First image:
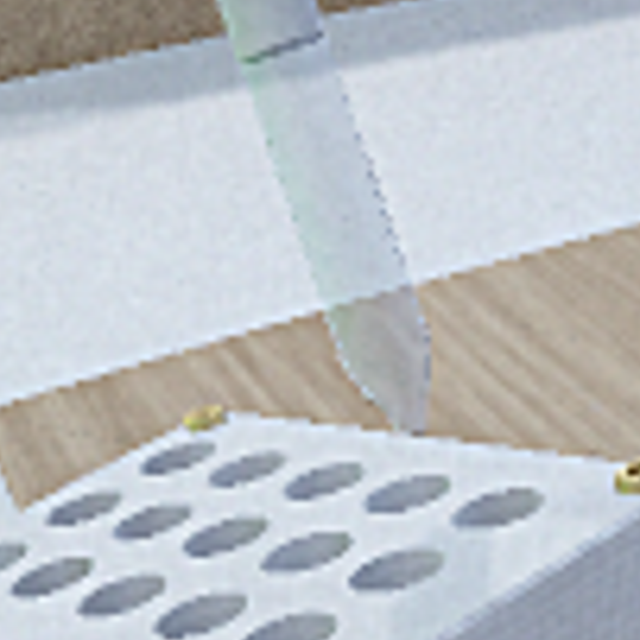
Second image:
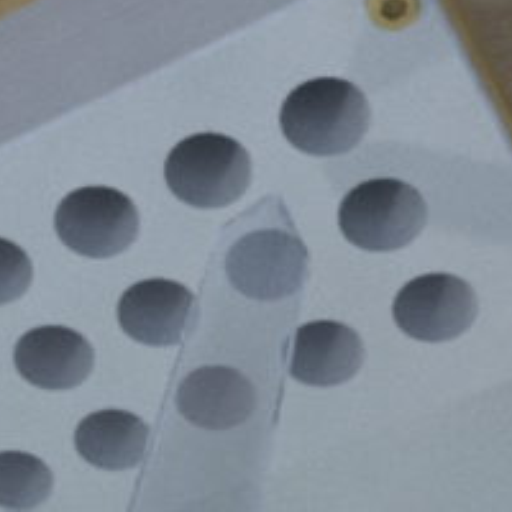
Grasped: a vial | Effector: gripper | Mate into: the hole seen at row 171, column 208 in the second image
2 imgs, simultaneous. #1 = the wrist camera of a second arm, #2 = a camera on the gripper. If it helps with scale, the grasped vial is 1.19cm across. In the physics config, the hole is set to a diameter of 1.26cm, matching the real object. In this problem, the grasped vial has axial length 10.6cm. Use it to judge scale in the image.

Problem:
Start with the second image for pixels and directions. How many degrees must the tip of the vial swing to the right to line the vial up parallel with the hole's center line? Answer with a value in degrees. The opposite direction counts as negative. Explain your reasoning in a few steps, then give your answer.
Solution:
Tip at x=273, y=202
30 mm back along its center line: x=229, y=375
If it were straight, that would be at x=303, y=374
The difference has a component of 74.1 px to the left
At about 9.52 px/mm, that's 74.1 / 9.52 = 7.8 mm
Its tail end leans asin(7.8 / 30) = 15° that way, so its tip points to the right
Final answer: -15

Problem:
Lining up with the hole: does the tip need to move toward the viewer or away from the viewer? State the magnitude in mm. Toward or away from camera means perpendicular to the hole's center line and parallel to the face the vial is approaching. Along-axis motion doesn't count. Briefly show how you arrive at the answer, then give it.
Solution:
The second image: tip at x=273, y=202, hole at x=208, y=171
The first image: tip at x=416, y=434, hole at x=406, y=494
Let g be the gap along the axis, d the offset away from the second image's camera, and s the offset to the right in the second image
s ≈ 8.2 mm
In the second image it looks 4.5 mm out along the axis: 0.56 g + 0.83 d - 0.04 s = 4.5
In the first image it looks 7.1 mm out along the axis: 0.94 g - 0.09 d - 0.33 s = 7.1
Solving: g = 10.3 mm, d = -1.1 mm
Final answer: Away, 1.1 mm

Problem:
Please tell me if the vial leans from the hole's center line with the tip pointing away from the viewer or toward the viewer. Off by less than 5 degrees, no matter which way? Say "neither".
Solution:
neither

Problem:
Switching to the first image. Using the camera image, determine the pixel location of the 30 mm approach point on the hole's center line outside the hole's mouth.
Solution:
x=350, y=285

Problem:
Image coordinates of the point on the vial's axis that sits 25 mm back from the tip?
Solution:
x=352, y=253

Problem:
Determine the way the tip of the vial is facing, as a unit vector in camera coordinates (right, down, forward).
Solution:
[0.31, 0.93, 0.19]

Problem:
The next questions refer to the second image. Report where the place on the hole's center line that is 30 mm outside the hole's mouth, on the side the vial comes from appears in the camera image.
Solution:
x=220, y=320

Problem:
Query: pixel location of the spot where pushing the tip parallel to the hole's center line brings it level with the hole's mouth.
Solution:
x=266, y=158

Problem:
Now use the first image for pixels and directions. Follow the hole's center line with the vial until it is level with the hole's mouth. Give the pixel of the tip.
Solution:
x=435, y=506
